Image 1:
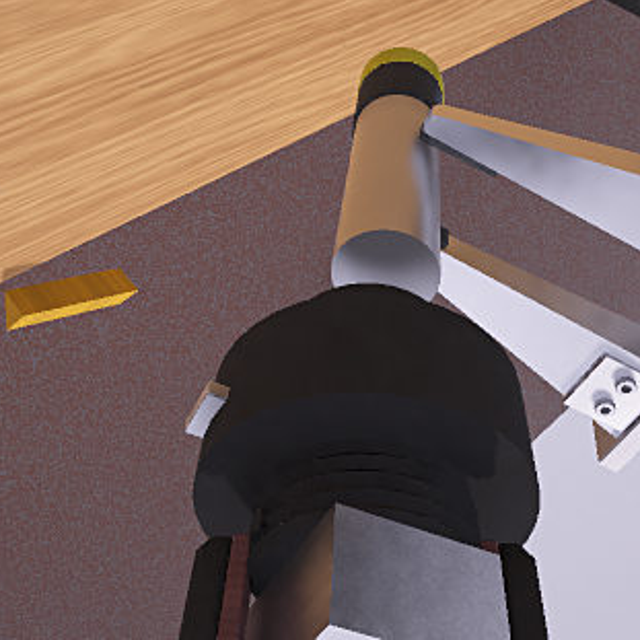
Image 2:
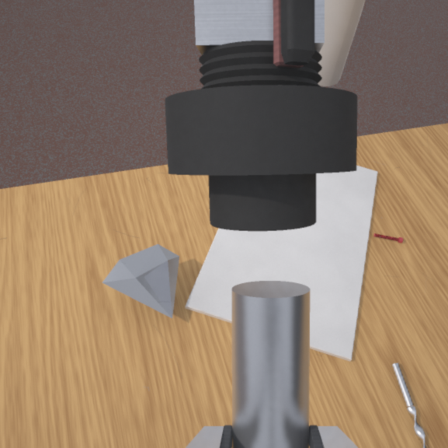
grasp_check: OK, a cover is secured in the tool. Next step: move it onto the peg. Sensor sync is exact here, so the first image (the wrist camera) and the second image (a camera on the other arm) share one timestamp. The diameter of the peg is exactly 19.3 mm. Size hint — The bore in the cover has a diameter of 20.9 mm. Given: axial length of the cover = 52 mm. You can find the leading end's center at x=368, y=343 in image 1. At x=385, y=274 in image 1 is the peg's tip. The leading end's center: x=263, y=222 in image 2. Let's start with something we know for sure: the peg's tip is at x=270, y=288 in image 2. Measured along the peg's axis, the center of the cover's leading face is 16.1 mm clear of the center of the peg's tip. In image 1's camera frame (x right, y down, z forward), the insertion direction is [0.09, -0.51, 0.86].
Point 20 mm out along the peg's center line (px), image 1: x=378, y=356
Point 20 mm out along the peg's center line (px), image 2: x=270, y=207
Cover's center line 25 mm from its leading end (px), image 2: x=261, y=119
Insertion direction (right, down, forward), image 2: [0.00, 1.00, 0.06]
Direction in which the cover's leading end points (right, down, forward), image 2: [0.02, 0.99, 0.14]
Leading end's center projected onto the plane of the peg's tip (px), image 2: x=263, y=287
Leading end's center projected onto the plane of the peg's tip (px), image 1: x=374, y=279
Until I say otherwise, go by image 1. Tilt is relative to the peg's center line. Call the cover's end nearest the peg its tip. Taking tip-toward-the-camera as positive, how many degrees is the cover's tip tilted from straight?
3 degrees
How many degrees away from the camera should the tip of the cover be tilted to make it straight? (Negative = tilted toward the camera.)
3°
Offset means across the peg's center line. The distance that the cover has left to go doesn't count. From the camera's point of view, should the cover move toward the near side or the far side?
Toward the near side.
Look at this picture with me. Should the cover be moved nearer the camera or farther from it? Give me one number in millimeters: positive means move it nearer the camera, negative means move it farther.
+1.2 mm
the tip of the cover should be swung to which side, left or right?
right
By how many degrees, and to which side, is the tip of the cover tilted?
4° to the left
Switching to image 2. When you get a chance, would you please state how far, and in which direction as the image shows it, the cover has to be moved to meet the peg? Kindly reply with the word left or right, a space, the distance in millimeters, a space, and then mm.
right 1.9 mm
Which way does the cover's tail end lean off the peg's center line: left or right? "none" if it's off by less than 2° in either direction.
none
